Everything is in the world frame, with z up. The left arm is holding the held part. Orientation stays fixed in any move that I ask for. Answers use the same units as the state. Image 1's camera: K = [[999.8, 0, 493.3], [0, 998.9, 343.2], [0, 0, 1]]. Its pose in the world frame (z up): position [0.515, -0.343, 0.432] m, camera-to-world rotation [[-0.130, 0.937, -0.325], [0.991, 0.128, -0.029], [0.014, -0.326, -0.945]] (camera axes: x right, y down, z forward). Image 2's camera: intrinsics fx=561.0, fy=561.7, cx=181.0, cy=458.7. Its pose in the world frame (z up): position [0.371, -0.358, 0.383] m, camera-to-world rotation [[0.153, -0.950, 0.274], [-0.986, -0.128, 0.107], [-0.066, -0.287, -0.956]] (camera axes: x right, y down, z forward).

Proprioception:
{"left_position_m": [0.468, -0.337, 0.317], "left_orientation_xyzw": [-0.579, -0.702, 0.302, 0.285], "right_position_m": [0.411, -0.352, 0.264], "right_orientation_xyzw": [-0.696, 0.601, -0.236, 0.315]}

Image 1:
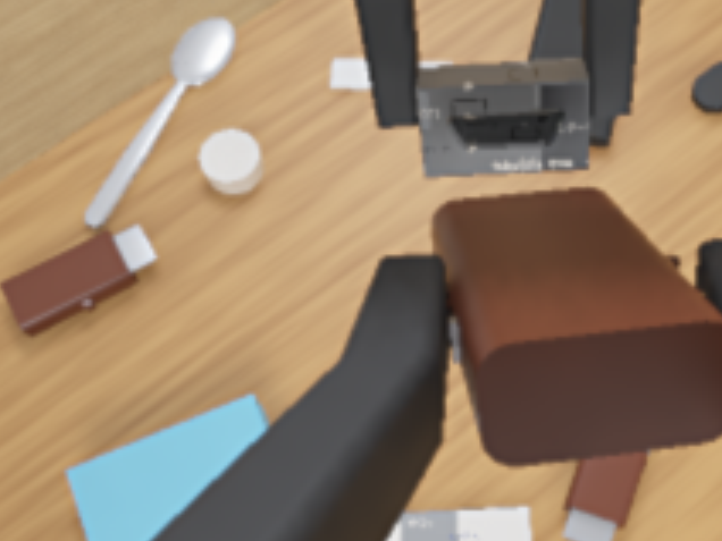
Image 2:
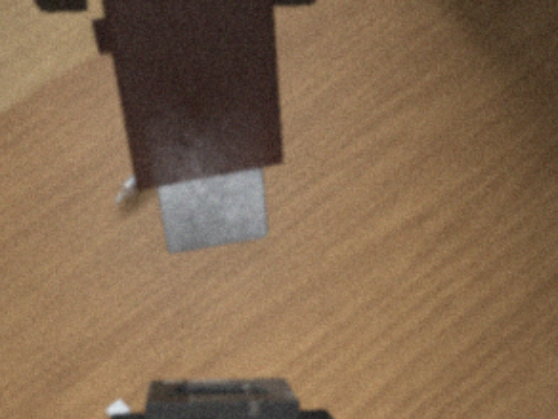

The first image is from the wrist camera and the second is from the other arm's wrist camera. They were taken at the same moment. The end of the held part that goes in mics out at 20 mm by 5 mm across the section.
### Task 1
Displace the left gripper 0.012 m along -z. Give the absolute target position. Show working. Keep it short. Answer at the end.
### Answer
Now at [0.468, -0.337, 0.317]
Move by [0.000, 0.000, -0.012]
x: 0.468 + 0.000 = 0.468
y: -0.337 + 0.000 = -0.337
z: 0.317 - 0.012 = 0.305
Final answer: [0.468, -0.337, 0.305]

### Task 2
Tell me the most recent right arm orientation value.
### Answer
[-0.696, 0.601, -0.236, 0.315]
